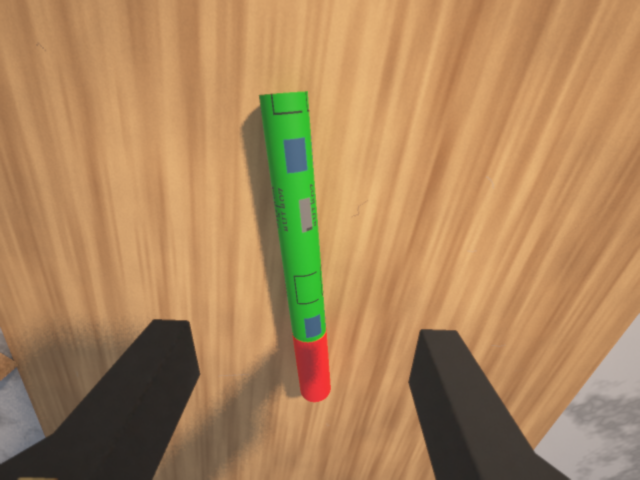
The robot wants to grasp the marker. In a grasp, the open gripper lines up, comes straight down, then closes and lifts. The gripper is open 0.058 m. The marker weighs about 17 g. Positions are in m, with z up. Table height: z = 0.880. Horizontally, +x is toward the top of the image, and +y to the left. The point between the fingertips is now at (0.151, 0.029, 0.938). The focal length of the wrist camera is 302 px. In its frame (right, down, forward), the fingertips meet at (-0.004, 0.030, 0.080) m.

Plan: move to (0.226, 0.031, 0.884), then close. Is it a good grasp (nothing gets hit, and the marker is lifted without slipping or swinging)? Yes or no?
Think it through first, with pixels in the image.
Open fingertips: (215, 45) and (396, 50)
Their height above the table: 0.004 m
Way in: clear.
Between the pads: nothing. They close 0.003 m to the side of it.
Answer: No

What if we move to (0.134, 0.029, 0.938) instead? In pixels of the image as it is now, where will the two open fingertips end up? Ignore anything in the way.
(207, 391) and (407, 399)

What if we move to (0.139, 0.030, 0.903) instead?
(233, 303) and (383, 308)

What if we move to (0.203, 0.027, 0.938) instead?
(159, 147) and (463, 156)

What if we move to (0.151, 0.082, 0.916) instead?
(66, 296) and (238, 302)
